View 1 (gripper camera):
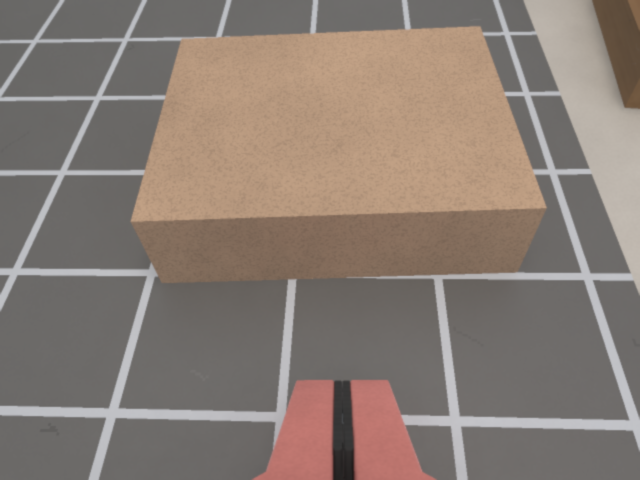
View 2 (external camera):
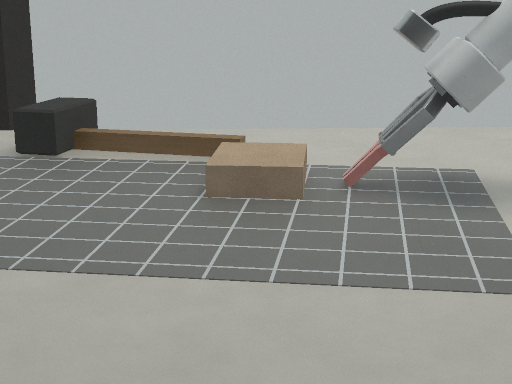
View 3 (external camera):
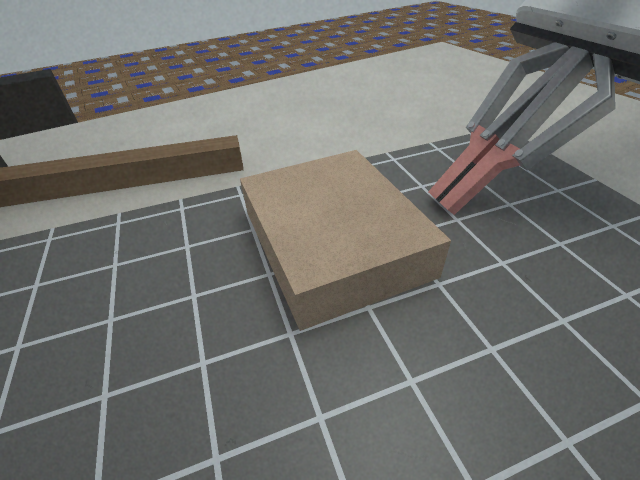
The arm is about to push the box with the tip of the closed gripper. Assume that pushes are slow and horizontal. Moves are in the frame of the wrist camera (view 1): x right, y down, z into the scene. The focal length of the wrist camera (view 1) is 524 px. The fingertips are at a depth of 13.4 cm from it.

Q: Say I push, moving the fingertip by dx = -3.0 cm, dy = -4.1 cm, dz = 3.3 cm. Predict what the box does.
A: It slides, and turns clockwise by about 10° (seen from above).

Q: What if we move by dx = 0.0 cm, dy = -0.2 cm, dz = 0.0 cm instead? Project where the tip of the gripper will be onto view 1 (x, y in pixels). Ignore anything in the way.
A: (342, 391)

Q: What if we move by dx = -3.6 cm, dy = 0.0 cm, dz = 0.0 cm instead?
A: (202, 399)

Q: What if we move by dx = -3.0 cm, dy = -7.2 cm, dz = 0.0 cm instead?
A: (223, 117)
